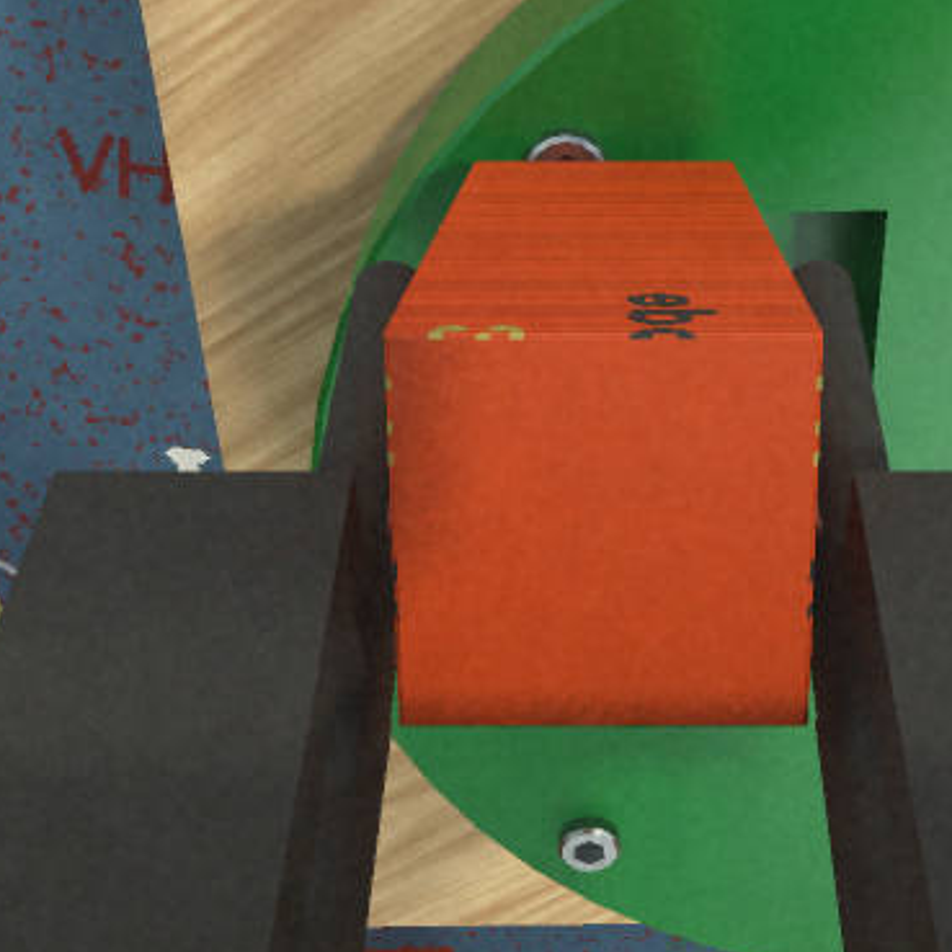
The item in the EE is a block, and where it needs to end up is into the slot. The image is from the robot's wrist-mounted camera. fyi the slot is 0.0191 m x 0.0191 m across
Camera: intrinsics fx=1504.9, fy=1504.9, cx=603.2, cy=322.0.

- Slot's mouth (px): [755, 322]
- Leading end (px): [603, 286]
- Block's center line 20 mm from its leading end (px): [603, 363]
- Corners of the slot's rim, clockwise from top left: [632, 214], [887, 210], [869, 421], [634, 425]
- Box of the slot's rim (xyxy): [632, 210, 887, 425]
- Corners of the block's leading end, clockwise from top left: [475, 161], [732, 161], [726, 405], [480, 405]
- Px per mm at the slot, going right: 12.8
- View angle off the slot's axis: 31°
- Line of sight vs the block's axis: 14°
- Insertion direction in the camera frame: [0.00, -0.51, 0.86]
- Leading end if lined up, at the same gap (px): [761, 355]
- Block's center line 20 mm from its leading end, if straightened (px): [604, 443]
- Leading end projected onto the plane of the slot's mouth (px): [603, 254]
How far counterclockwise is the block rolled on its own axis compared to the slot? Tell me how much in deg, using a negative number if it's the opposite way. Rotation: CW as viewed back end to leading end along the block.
-1
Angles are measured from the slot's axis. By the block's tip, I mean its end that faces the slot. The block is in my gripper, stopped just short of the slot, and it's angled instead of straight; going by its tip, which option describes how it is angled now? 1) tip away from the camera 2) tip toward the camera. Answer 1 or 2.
1
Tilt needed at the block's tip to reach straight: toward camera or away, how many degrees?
Toward, 15°
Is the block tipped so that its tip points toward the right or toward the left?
Its tip points toward the left.
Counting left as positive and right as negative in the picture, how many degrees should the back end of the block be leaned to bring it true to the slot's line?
2°
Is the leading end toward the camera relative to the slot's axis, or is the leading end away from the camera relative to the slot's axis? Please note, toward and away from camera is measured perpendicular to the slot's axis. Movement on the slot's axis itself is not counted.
Toward
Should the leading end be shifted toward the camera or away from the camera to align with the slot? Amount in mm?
7 mm away
